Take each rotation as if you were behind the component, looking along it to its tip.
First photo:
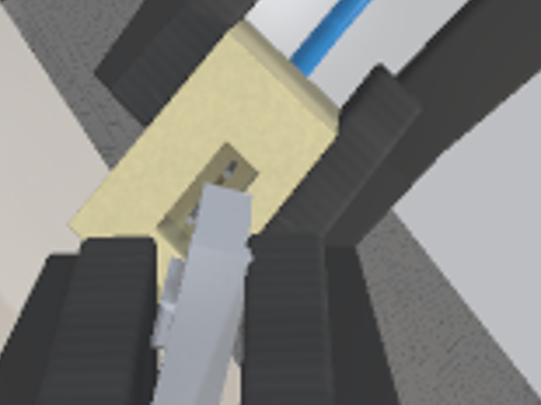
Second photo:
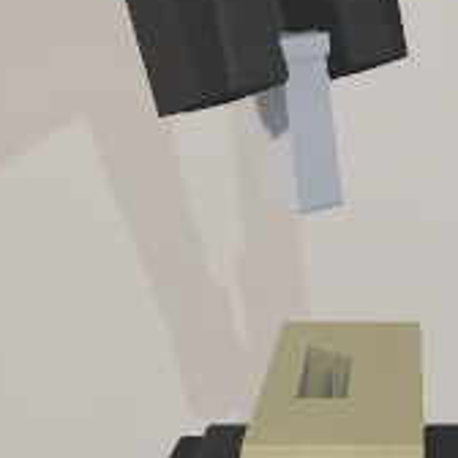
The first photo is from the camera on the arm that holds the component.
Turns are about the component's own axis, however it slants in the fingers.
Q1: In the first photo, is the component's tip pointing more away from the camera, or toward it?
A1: away
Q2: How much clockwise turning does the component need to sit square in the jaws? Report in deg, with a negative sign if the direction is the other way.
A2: -15
